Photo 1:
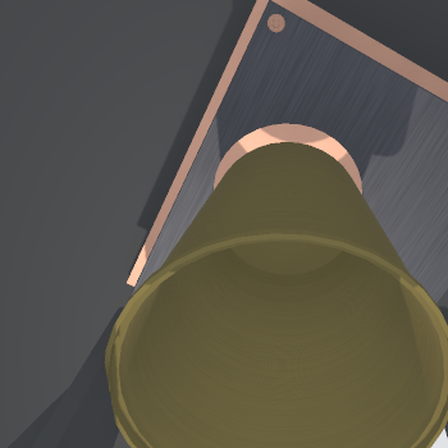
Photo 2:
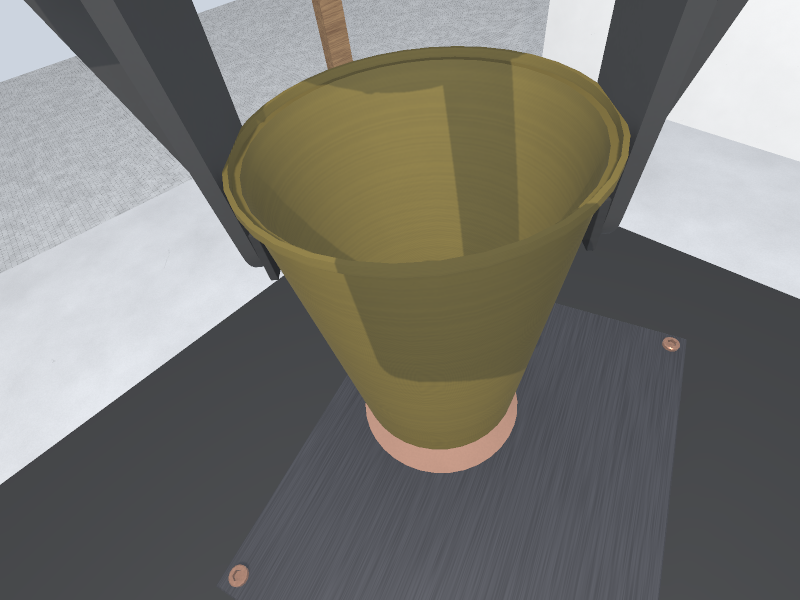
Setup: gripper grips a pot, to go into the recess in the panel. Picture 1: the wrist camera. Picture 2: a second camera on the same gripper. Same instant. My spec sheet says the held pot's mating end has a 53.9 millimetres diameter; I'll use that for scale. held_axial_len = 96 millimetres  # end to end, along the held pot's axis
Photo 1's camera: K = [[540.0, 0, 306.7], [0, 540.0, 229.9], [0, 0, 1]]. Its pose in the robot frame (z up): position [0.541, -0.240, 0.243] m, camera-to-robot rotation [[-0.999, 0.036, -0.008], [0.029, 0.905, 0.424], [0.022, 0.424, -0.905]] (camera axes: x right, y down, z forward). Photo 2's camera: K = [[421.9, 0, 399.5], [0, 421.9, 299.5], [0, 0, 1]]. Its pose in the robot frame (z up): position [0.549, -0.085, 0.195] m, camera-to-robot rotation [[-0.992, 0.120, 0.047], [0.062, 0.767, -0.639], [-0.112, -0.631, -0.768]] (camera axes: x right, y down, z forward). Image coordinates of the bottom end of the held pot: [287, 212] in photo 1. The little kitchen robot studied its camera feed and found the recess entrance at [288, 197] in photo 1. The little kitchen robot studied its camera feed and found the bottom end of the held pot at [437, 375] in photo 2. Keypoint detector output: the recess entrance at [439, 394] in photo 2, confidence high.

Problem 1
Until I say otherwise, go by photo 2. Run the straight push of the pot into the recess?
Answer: Yes. It's lined up and straight, so guide it straight in.
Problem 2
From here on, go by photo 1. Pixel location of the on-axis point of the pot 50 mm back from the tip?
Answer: [285, 281]
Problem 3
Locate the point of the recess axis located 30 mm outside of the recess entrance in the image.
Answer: [287, 229]
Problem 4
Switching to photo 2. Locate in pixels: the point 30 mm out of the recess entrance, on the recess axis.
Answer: [436, 353]
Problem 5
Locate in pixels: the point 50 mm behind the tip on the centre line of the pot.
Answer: [429, 285]
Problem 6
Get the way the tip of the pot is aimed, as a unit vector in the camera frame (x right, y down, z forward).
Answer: [0.11, 0.63, 0.77]
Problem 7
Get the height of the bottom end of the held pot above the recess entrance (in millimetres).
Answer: 15 mm
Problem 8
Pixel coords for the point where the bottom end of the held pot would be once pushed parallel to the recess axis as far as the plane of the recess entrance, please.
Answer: [439, 394]
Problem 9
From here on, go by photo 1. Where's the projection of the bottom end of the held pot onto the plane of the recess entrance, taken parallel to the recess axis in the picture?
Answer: [288, 197]
